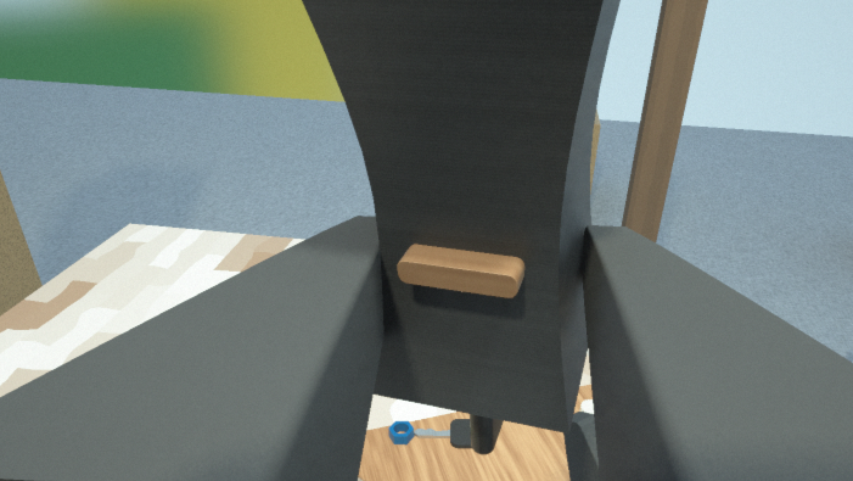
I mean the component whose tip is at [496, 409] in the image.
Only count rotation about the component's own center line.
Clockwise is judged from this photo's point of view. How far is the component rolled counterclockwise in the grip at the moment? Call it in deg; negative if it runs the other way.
-14
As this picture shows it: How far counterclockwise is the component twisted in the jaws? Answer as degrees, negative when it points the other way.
-14
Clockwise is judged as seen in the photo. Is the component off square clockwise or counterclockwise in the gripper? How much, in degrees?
14 degrees clockwise
